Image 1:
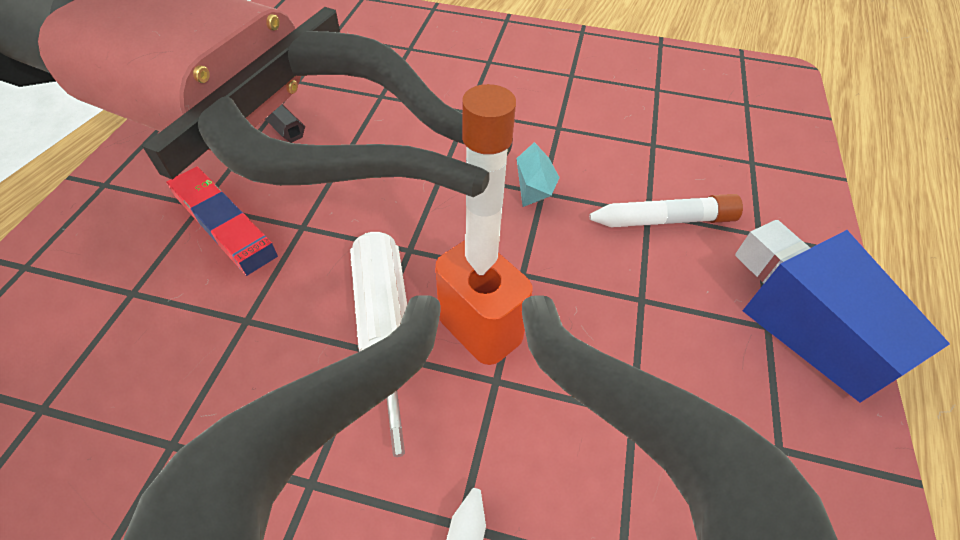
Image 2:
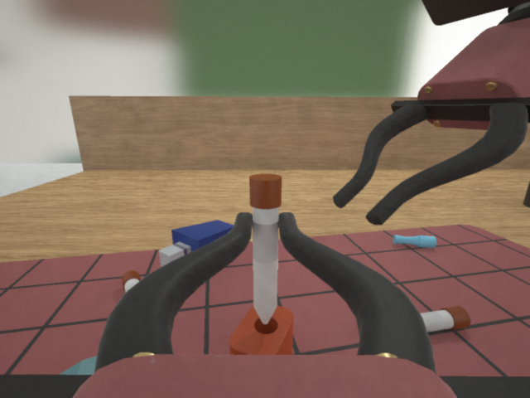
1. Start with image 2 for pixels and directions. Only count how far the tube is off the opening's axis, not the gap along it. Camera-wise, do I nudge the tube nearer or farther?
farther
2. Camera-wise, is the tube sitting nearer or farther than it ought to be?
nearer
